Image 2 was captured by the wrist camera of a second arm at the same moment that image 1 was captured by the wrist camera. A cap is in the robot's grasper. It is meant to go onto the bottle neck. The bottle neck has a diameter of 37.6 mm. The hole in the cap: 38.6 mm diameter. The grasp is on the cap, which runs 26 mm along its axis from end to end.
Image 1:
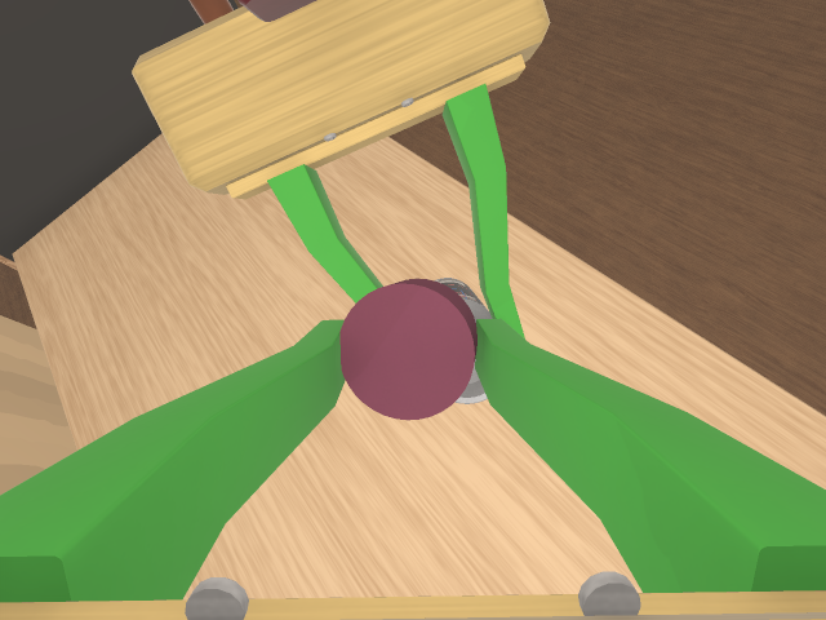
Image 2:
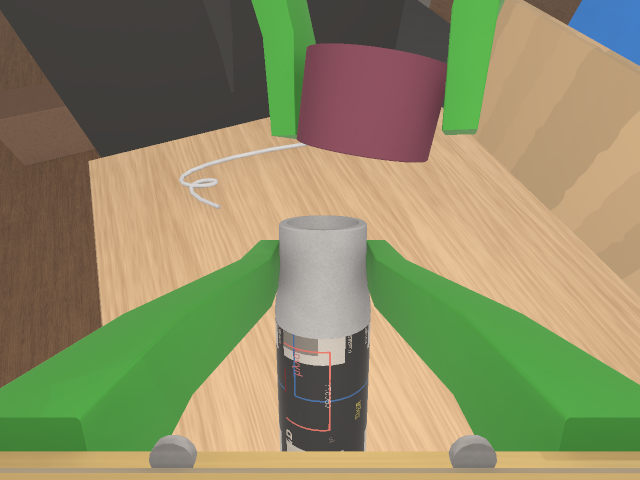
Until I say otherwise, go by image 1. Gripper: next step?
Swing the cap's rear end 9° to the right and 7° further from the camera, pivoting on its leading end. Move the cap 16.3 mm to the right and 26.0 mm further from the camera. Then push it straight on.
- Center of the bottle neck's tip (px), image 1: (468, 365)
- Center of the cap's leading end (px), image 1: (418, 337)
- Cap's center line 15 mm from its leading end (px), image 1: (411, 346)
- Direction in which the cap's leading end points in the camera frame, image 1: [0.18, -0.14, 0.97]
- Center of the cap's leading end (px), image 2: (361, 149)
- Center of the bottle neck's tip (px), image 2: (322, 221)
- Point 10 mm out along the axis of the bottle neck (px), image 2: (322, 198)
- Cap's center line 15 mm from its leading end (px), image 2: (370, 99)
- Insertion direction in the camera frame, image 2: [0.00, 0.97, 0.24]
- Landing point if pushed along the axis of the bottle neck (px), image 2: (359, 236)
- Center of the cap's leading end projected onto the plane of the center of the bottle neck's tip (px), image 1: (417, 318)
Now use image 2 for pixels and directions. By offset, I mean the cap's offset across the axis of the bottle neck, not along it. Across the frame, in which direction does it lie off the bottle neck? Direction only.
right
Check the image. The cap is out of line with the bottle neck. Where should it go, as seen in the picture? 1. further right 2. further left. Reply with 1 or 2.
2
